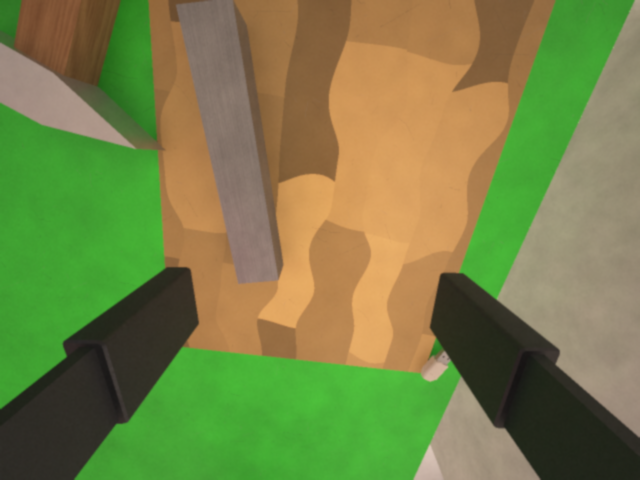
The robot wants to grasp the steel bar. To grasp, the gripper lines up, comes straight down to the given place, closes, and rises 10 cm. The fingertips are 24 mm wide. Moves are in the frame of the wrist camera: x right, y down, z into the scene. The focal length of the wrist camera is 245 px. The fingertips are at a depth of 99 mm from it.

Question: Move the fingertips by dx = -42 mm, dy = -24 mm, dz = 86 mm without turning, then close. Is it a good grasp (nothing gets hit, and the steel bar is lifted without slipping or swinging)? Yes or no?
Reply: No

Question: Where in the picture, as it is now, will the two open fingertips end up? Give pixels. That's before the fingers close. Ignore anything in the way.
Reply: [197, 237] and [325, 240]

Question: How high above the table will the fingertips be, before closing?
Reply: 14 mm
